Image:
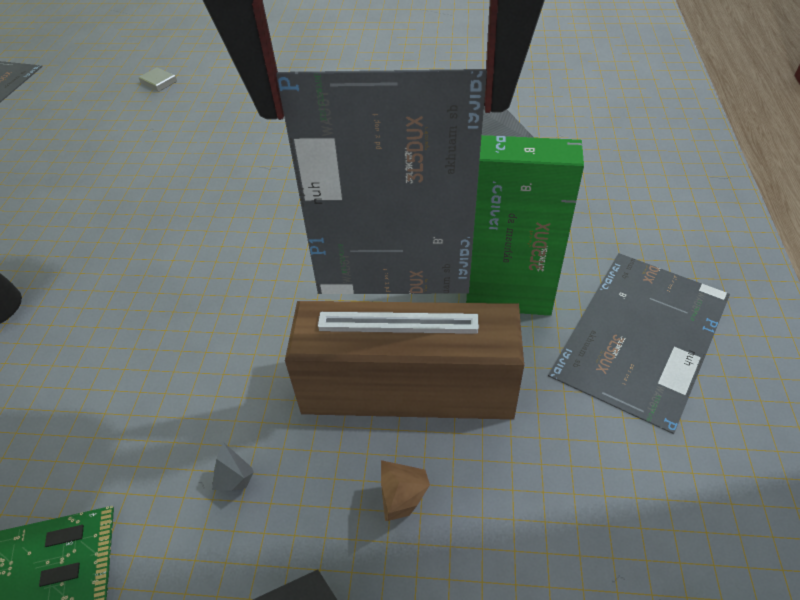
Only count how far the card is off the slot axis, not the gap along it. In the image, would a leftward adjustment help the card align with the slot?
No
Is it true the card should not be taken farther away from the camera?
No
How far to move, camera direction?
1 mm away from the camera.
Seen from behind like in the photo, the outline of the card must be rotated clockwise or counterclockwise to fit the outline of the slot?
clockwise
